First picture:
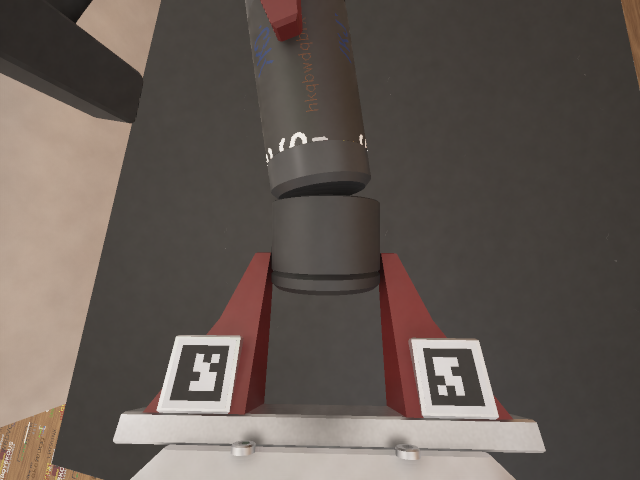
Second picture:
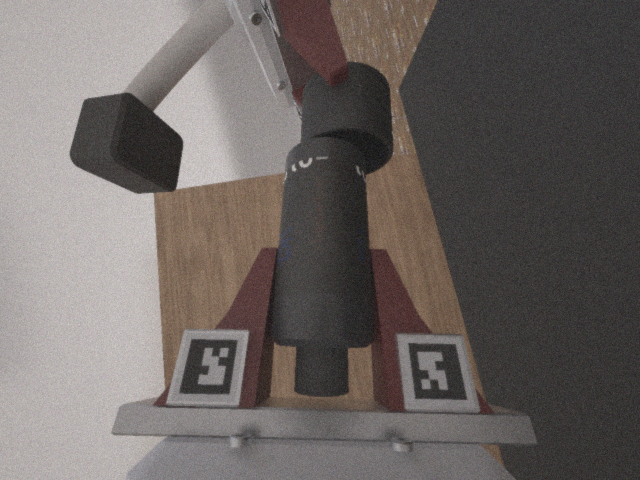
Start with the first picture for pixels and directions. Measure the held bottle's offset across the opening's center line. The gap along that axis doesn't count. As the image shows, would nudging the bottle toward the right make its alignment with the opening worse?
No
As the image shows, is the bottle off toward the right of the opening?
No
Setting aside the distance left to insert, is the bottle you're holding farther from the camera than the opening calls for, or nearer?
Nearer
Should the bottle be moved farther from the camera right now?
Yes
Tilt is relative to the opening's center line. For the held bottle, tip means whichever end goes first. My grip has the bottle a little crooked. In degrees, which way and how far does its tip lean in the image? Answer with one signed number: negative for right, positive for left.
-8°
